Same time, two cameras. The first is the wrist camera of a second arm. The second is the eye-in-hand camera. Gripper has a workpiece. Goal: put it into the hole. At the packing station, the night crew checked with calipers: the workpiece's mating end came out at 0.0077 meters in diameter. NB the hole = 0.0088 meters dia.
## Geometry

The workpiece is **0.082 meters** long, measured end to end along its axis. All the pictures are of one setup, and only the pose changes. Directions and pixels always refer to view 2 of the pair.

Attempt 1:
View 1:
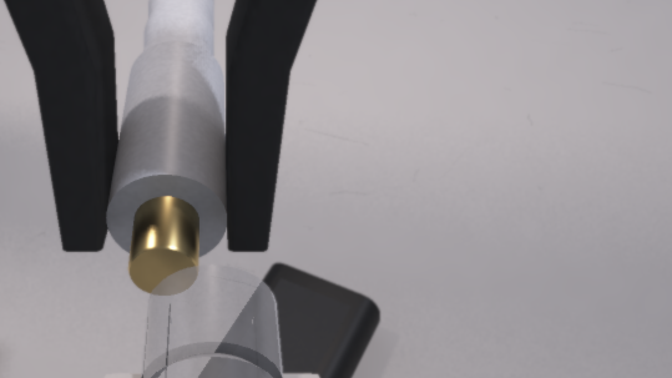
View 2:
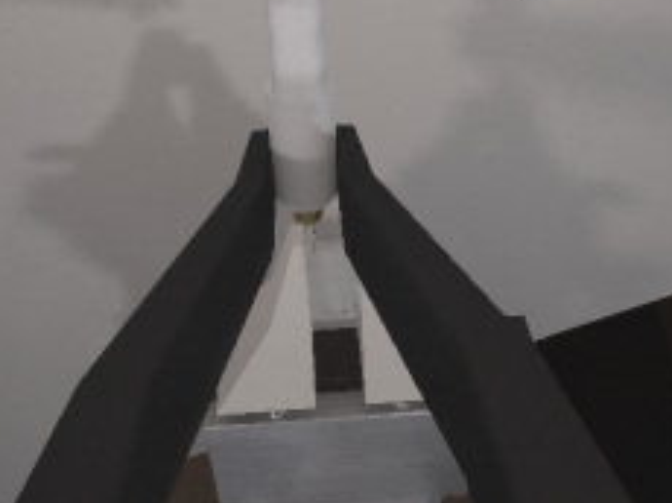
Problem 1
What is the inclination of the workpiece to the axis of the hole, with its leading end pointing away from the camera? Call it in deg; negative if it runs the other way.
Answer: 0
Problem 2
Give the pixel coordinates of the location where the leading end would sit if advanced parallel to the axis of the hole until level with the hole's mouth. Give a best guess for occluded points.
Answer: (309, 228)
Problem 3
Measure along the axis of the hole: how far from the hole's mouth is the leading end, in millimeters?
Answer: 5.4 mm

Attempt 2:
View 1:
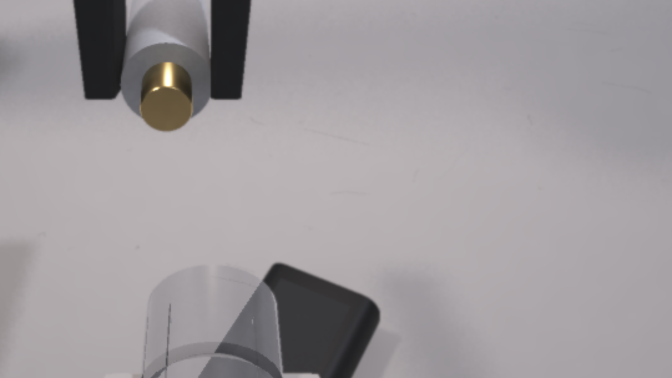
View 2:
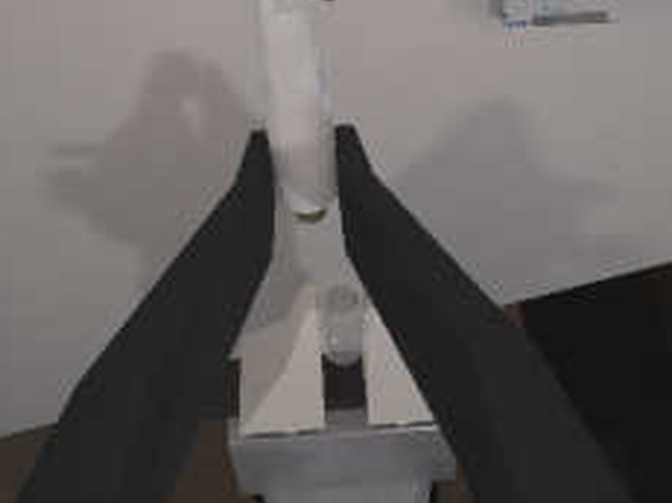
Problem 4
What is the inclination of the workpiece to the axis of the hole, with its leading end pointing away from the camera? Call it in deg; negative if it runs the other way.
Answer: -6
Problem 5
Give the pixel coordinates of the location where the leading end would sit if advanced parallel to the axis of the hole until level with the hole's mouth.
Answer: (316, 294)
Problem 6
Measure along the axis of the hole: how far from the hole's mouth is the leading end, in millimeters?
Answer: 37.3 mm
